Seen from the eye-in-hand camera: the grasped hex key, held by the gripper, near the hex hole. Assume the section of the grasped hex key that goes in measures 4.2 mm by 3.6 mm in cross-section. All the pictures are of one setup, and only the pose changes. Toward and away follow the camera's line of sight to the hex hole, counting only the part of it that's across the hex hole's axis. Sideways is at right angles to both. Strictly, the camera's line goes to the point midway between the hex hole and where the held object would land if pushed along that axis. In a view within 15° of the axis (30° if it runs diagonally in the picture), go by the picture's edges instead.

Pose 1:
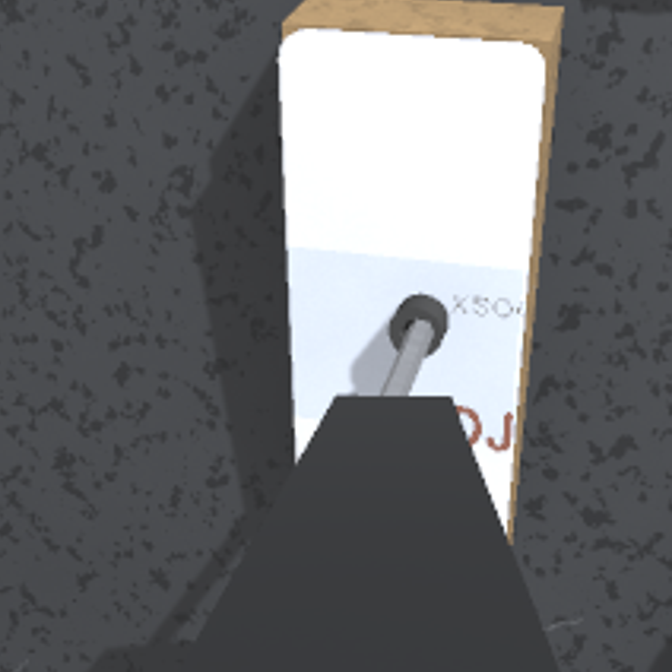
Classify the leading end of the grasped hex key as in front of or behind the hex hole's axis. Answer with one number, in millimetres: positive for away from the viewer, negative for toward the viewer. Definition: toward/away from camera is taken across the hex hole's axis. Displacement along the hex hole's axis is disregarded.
-3.0
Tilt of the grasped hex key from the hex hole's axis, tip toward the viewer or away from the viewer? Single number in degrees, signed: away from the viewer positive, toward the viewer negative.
-5
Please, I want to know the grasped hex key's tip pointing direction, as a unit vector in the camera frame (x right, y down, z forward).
[0.21, -0.59, 0.78]
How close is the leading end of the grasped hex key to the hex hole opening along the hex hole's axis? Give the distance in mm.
3.2 mm

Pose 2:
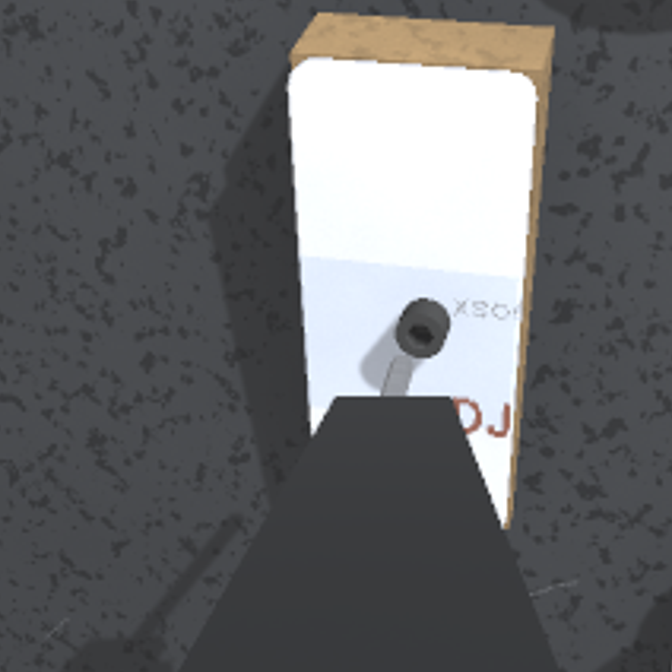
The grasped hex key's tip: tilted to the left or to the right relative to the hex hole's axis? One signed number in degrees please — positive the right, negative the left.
-3
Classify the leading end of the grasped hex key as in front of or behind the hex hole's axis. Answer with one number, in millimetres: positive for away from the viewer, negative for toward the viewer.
-4.2
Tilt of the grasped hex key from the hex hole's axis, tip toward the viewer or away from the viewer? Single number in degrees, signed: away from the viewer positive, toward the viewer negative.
11
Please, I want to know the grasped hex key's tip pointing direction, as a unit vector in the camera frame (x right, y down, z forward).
[0.10, -0.46, 0.88]
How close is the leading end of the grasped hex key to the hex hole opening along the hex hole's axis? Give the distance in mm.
16.9 mm

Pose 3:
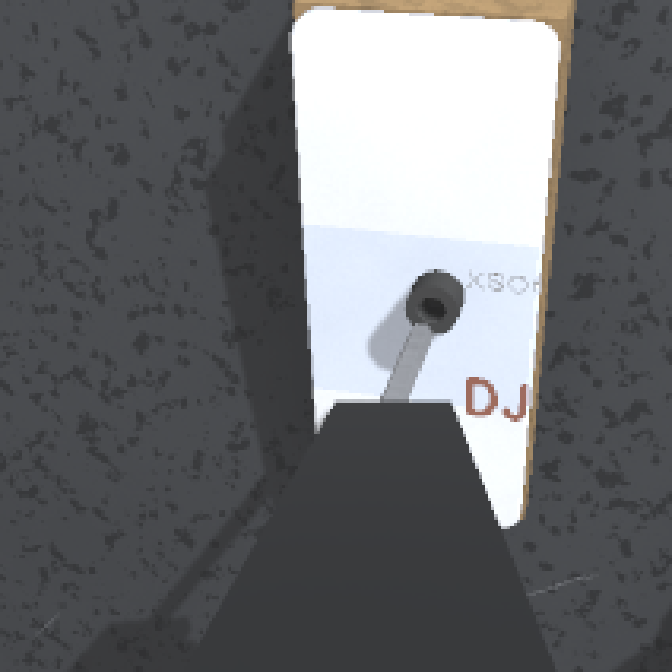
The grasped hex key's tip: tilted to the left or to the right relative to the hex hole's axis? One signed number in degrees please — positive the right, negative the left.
0
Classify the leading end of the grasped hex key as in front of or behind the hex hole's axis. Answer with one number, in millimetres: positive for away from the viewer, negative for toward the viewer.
0.0
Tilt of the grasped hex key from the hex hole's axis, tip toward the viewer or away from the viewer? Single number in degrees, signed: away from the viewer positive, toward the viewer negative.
0
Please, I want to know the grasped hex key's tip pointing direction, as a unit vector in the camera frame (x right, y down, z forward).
[0.21, -0.59, 0.78]
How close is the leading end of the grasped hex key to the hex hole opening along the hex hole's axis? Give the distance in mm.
7.8 mm

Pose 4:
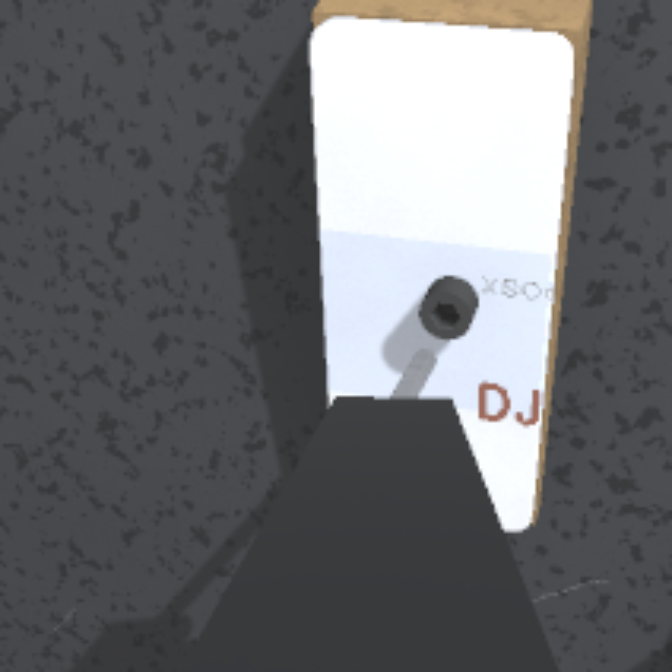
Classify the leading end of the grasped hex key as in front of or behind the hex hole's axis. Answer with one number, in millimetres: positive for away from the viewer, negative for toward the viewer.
3.1
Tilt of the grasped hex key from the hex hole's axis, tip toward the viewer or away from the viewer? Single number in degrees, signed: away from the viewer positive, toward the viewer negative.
7
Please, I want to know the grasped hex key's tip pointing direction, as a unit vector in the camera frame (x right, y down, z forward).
[0.23, -0.48, 0.85]
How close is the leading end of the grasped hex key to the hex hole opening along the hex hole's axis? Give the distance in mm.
9.9 mm

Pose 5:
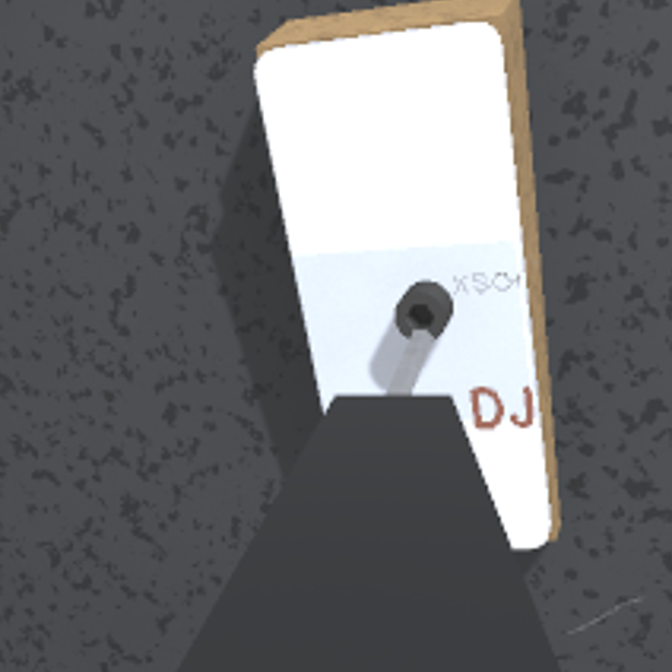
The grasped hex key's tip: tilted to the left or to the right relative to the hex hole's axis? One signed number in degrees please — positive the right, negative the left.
-2
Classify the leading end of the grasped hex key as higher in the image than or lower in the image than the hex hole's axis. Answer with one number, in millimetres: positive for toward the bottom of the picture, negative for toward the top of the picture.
-0.3
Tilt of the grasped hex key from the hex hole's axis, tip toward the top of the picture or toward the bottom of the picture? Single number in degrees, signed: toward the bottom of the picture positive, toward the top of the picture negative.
-8
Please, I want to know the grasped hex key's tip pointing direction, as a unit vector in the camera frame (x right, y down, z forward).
[0.21, -0.59, 0.78]
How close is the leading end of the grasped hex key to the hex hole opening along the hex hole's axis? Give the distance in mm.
9.5 mm

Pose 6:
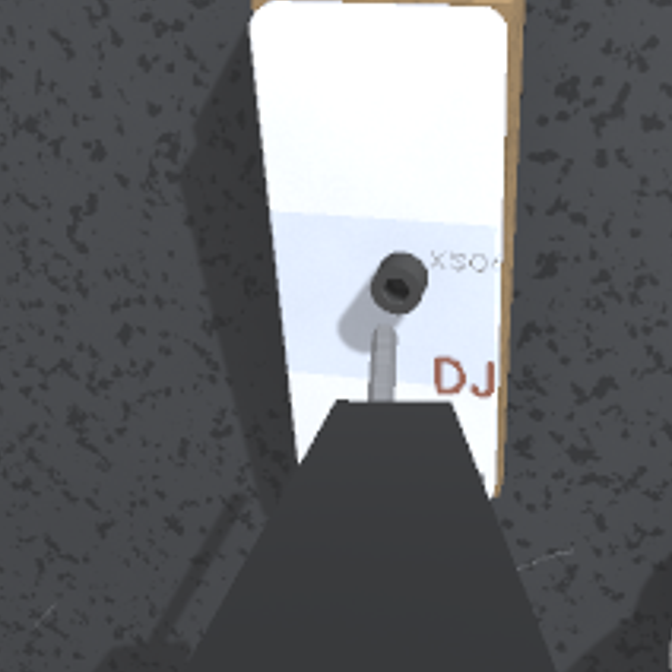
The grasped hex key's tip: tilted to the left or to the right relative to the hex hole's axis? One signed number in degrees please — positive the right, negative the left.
-11
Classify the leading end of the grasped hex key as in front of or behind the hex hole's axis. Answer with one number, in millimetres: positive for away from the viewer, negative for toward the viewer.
-0.7
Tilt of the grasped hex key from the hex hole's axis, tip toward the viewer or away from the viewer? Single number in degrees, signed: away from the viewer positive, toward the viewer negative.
5
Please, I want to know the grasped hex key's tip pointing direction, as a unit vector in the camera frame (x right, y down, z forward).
[0.00, -0.60, 0.80]
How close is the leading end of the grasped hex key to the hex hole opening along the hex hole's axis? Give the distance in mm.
14.9 mm

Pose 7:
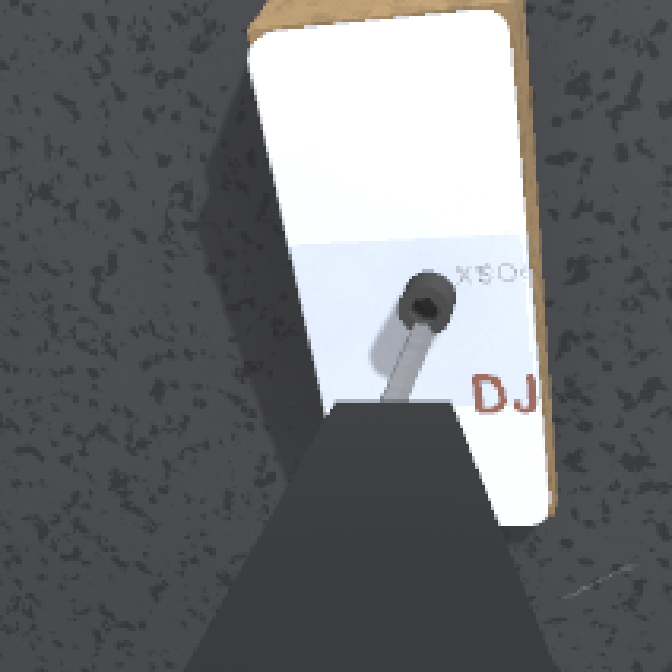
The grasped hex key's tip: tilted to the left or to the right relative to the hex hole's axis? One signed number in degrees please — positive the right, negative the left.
1
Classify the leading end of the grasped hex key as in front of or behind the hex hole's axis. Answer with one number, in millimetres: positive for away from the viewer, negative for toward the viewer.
-0.4
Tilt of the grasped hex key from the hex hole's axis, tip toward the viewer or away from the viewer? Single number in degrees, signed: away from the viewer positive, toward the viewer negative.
-2
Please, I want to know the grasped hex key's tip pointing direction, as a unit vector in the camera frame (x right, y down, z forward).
[0.21, -0.59, 0.78]
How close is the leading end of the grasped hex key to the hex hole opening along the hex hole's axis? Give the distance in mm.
7.8 mm
